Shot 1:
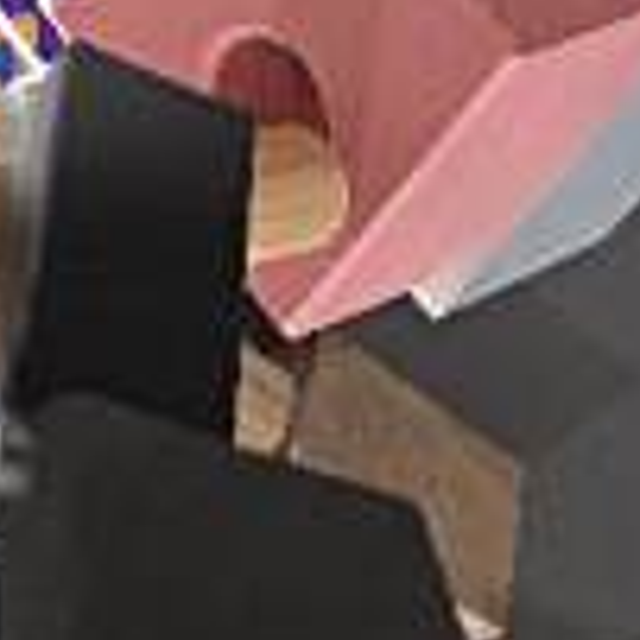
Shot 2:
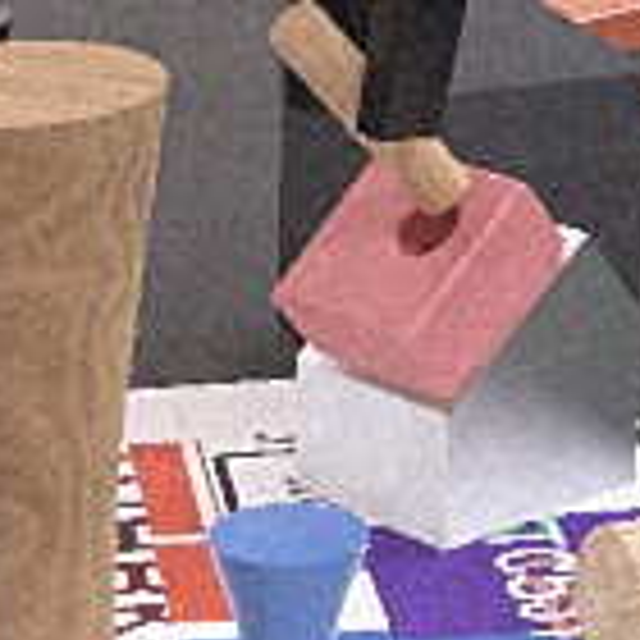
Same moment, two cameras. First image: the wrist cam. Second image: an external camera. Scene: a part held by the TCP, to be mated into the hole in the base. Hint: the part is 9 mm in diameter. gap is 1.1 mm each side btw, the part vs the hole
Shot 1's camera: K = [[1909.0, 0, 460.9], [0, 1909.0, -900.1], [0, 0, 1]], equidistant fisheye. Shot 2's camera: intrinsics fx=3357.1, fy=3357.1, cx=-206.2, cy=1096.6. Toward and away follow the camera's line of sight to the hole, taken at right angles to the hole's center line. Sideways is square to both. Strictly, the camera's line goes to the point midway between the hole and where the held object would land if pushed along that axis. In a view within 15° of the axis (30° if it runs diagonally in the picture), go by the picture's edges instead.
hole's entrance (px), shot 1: (259, 114)
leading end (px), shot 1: (293, 187)
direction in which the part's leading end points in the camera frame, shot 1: [0.53, 0.33, 0.78]
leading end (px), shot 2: (446, 192)
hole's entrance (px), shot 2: (424, 224)
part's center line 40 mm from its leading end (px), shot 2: (296, 27)
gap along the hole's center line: 1 mm
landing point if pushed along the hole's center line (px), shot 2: (449, 196)
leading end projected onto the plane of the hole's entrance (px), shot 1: (304, 183)

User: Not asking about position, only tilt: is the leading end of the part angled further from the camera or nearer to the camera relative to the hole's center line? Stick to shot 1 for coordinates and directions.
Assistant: further

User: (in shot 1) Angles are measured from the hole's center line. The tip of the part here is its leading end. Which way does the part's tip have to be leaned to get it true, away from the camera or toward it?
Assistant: Toward

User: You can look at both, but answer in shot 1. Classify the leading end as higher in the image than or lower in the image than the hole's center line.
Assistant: lower

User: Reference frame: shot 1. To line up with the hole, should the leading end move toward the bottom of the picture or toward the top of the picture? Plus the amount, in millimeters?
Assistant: up, 6 mm

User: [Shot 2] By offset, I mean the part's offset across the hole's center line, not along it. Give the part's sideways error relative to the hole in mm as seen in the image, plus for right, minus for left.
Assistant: +6 mm
